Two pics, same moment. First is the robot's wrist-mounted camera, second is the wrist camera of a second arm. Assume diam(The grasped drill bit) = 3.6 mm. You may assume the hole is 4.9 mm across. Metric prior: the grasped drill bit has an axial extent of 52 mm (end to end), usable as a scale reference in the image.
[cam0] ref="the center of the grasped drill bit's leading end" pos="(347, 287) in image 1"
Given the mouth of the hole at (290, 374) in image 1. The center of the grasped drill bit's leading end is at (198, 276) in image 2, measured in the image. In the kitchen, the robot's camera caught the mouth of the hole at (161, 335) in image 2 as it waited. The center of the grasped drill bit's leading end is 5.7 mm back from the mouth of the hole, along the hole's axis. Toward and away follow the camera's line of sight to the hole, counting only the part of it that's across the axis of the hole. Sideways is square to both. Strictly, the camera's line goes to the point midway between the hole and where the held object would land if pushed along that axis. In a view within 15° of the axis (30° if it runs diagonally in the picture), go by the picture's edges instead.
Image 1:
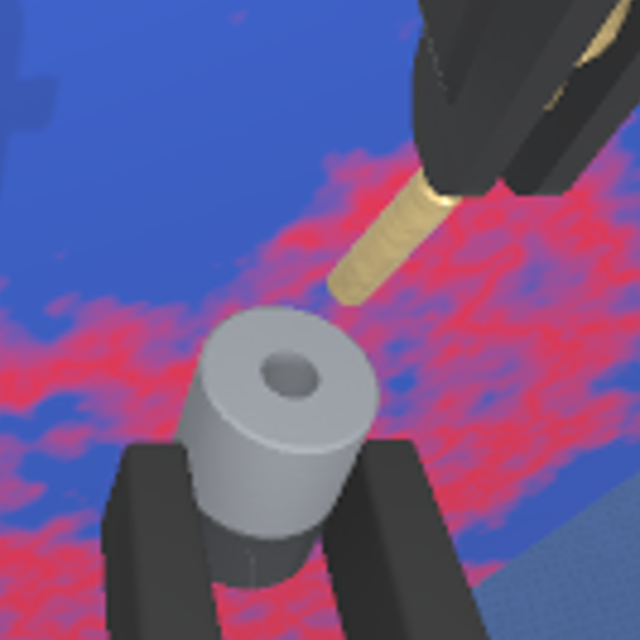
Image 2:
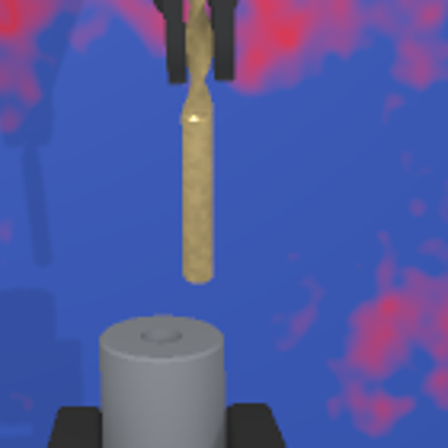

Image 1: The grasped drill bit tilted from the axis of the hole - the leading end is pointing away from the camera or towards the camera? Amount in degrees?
Away, 15.7 degrees

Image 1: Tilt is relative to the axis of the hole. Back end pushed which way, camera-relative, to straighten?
Away from the camera.

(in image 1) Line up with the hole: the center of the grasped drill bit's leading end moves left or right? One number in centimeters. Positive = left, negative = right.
0.2

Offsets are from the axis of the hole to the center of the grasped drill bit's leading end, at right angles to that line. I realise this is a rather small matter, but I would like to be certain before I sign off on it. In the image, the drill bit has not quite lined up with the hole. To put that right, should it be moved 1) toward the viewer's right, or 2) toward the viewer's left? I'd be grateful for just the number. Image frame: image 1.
2

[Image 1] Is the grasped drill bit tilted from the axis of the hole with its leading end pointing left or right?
Left

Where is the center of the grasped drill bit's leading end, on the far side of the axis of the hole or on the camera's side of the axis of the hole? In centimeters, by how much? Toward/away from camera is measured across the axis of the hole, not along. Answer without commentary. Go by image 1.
Far side, 0.7 cm

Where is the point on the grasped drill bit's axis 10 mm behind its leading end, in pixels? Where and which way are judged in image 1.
(386, 244)

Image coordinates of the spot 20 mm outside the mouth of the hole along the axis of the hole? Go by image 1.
(348, 225)

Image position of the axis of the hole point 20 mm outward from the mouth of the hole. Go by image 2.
(158, 174)

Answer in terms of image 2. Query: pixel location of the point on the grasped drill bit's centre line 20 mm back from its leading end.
(197, 135)

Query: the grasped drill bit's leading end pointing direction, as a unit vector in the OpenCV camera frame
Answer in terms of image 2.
[0.06, 0.86, 0.50]

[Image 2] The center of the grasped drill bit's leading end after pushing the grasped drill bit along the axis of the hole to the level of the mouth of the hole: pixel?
(198, 321)

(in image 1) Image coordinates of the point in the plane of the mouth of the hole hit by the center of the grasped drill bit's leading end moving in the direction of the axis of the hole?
(331, 326)

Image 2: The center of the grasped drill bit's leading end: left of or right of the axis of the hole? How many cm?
Right, 0.5 cm
